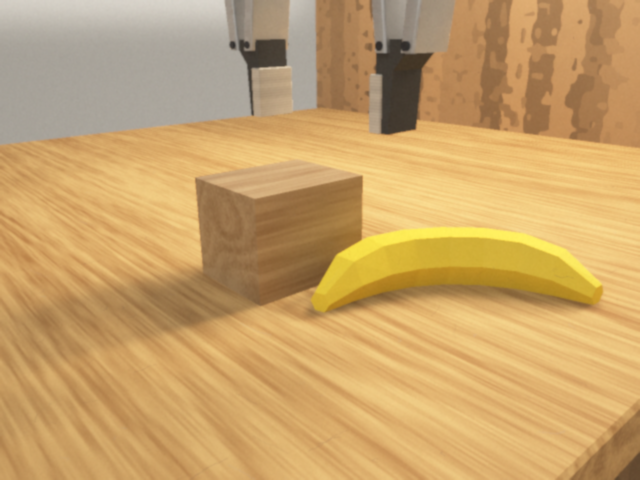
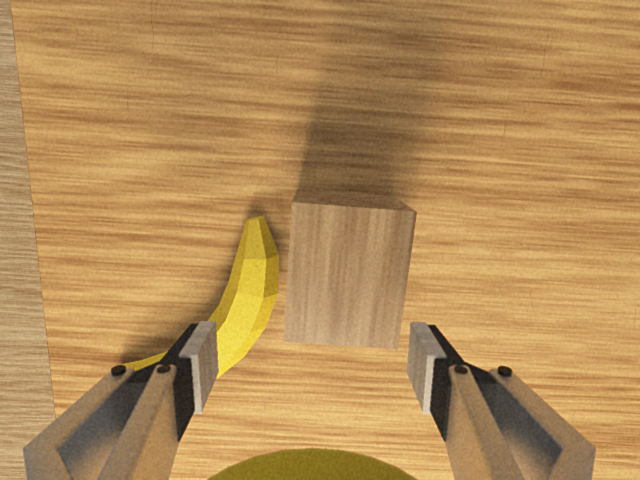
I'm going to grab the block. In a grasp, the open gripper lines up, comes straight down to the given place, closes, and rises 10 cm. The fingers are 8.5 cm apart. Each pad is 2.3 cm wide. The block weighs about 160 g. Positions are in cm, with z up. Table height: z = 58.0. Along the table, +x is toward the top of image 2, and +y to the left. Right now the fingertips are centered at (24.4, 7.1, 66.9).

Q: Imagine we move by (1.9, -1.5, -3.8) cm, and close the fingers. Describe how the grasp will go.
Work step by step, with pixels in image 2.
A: Open fingertips: (261, 278) and (421, 279)
Their height above the table: 5.1 cm
Way in: clear.
The fingers overlap it by 0.8 cm from their tips.
Width at the pads: 6.2 cm
Once gripped, the pads press on it head-on.
Weight: about 160 g
Center of mass: (343, 262), 0.2 cm horizontally from the middle of where it's gripped
The pads can hold that.
Answer: It's held firmly, and lifts cleanly.

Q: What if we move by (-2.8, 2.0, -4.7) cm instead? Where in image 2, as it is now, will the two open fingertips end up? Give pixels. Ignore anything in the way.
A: (205, 349) and (352, 349)

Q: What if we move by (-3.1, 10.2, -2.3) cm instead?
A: (35, 380) and (199, 380)
